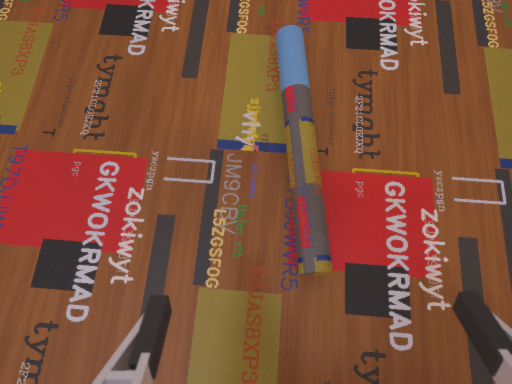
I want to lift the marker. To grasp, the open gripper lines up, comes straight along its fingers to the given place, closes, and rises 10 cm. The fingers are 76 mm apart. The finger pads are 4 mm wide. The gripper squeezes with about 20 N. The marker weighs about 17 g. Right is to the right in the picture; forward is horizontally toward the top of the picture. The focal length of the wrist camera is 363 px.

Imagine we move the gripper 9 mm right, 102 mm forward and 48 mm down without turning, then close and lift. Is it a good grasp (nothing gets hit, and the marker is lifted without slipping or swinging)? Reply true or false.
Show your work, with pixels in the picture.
Open fingertips: (228, 85) and (386, 82)
Their height above the table: 35 mm
Way in: clear.
Between the pads: nothing. They close 22 mm to the side of it.
Answer: false
